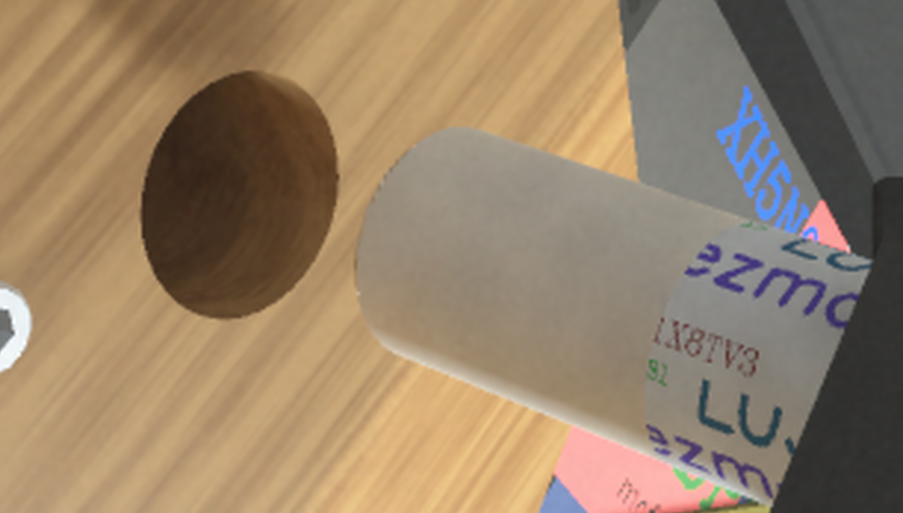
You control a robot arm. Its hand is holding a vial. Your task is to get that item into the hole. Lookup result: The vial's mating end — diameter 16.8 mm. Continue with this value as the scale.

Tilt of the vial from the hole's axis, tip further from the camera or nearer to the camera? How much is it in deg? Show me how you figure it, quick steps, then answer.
If it were straight, the vial would be seen about 50° from end-on
It's seen about 52° from end-on
Its back end leans 52 - 50 = 2° further from the camera, so its tip points nearer to the camera
Answer: nearer, 2 degrees
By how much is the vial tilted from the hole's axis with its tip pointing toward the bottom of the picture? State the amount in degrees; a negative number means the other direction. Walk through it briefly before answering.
Tip at (431,239)
30 mm back along its center line: (790,372)
If it were straight, that would be at (787,358)
The difference has a component of 12.5 px toward the bottom of the picture
At about 15.69 px/mm, that's 12.5 / 15.69 = 0.8 mm
Its back end leans asin(0.8 / 30) = 2° that way, so its tip points toward the top of the picture
Answer: -2
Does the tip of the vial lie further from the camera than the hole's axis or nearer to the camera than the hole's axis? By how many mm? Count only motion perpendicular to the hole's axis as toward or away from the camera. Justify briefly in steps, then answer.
Tip at (431,239), hole at (245,197)
Gap along the axis ≈ 12.0 mm
Pushed straight in, it lands at (308,198)
Its miss has a component of 60.4 px further from the camera
Scale that way ≈ 10.34 px/mm
Offset = 60.4 / 10.34 = 5.8 mm
Answer: further, 5.8 mm
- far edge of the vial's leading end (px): (492,260)
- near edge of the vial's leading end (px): (363,216)
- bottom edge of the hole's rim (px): (206,317)
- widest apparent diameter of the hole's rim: 253 px
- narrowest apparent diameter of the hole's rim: 191 px
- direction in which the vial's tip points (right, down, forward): [-0.86, -0.33, 0.39]
